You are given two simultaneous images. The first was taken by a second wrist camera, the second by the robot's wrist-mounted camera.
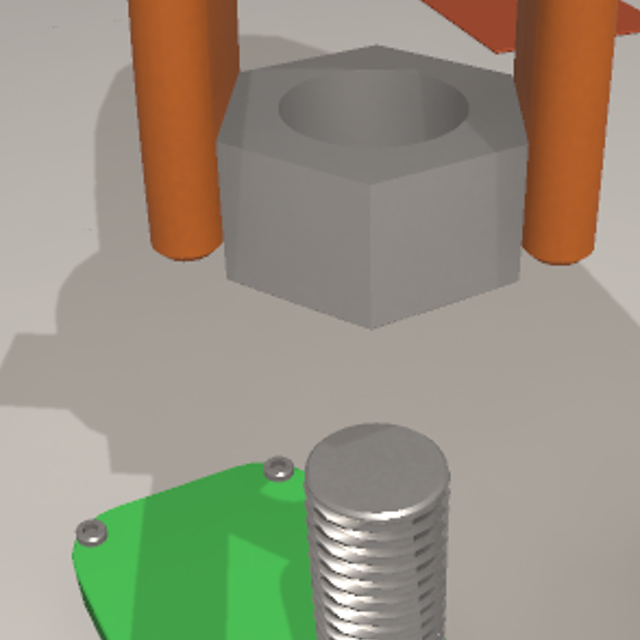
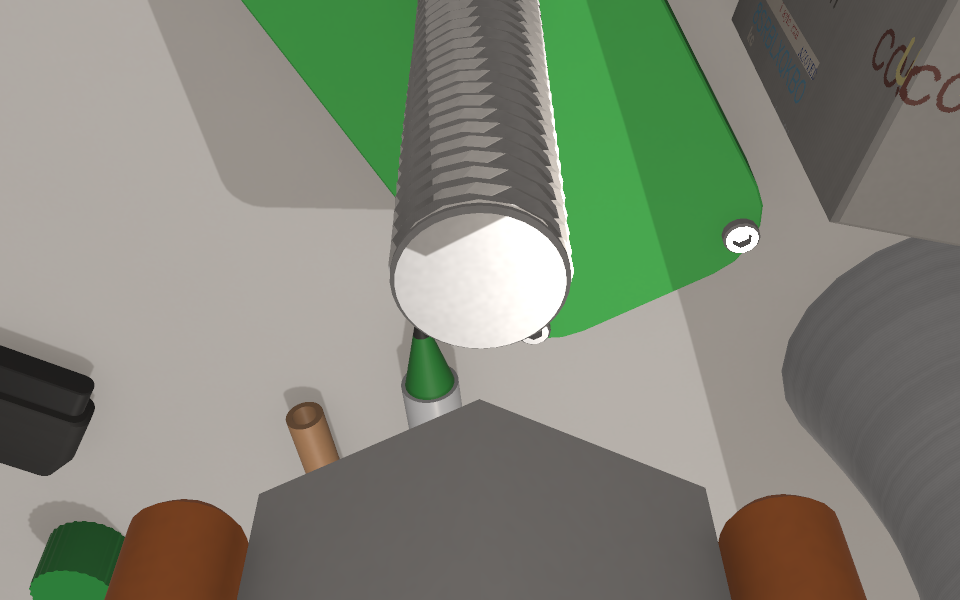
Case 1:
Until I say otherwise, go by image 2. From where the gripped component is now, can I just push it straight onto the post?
Yes. It's lined up and straight, so slide it straight on.
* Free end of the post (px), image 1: (376, 466)
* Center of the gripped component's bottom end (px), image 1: (373, 239)
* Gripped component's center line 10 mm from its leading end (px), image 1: (373, 142)
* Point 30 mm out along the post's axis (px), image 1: (373, 222)
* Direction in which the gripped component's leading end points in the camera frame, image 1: [-0.04, 0.89, 0.45]
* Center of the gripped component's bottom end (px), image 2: (483, 564)
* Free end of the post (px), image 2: (480, 284)
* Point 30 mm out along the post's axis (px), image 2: (483, 590)
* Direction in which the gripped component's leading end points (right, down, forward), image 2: [0.00, -0.63, 0.78]
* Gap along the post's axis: 28.2 mm
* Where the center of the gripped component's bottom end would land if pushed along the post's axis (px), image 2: (480, 284)
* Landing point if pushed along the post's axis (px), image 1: (376, 466)
